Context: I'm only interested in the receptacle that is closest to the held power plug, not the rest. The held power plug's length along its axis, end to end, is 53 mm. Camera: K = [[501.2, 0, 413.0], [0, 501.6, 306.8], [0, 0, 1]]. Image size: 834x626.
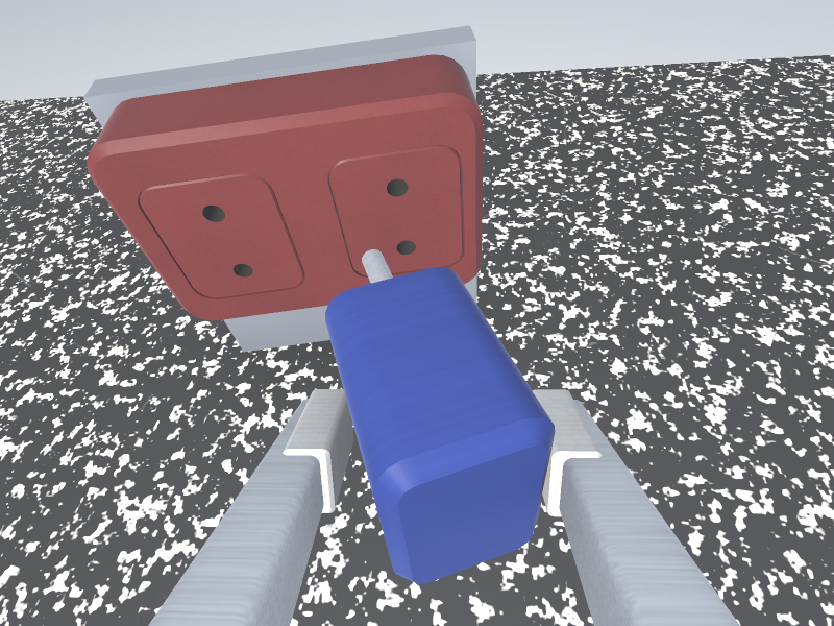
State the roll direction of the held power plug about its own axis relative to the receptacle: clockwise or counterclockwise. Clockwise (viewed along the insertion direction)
Clockwise

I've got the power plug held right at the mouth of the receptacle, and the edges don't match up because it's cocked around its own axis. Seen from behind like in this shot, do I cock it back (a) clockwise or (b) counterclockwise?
b

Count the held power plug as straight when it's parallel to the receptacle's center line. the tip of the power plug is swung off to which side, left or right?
left

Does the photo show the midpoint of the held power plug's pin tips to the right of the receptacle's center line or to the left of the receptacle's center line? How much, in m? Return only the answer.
Left, 0.0072 m

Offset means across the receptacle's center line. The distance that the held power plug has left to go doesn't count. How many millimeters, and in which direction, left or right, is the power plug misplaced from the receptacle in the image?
7.2 mm, left

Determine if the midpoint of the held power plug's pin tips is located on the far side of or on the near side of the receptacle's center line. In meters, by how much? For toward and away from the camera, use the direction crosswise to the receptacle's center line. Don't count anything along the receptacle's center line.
Near side, 0.0003 m

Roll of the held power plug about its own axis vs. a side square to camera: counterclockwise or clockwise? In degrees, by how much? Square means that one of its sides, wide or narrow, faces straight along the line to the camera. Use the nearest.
Clockwise, 10°

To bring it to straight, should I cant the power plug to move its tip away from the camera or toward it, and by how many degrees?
Tip toward the camera, 8°

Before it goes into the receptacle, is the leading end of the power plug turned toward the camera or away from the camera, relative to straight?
away

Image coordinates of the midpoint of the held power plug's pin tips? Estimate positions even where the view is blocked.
(377, 293)

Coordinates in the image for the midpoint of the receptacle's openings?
(402, 219)

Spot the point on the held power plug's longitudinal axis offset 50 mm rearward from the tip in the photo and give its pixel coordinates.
(466, 504)

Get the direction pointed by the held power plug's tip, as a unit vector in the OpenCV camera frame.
[-0.31, -0.62, 0.72]

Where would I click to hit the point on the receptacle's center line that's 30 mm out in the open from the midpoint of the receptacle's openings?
(413, 313)

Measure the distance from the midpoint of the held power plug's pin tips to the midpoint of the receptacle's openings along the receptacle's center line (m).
0.0237 m

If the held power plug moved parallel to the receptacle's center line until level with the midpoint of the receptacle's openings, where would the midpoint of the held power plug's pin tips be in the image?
(372, 221)

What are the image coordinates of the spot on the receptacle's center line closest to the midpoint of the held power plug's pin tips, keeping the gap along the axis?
(411, 290)
